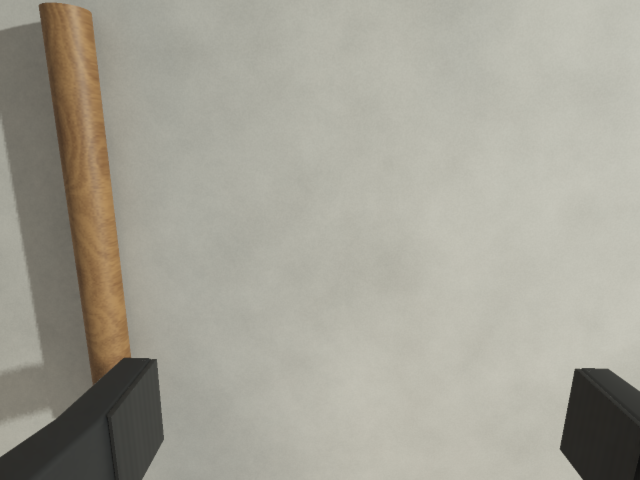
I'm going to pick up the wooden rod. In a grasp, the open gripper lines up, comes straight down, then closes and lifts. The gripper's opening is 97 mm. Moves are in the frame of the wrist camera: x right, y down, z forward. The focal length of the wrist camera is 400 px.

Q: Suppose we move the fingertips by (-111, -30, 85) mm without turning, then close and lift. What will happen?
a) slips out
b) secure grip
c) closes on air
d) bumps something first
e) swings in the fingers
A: b

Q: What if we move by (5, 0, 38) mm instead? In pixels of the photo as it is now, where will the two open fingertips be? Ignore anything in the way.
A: (221, 354) and (510, 360)
